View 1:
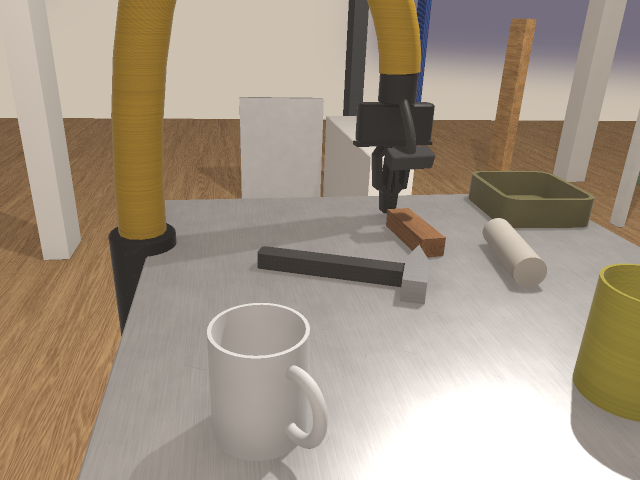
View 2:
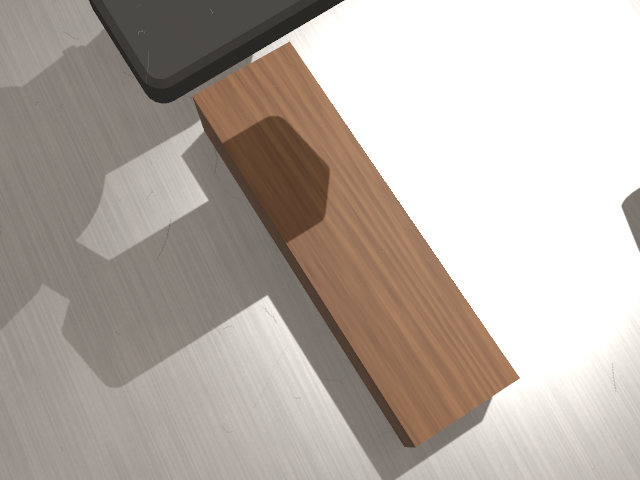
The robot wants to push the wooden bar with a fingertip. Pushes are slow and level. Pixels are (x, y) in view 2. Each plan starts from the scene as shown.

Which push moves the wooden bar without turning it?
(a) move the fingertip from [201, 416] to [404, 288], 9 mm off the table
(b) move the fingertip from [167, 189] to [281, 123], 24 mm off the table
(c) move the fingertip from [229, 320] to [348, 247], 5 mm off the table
(c)

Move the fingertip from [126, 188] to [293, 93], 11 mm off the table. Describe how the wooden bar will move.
It slides, and turns clockwise by about 30° (seen from above).
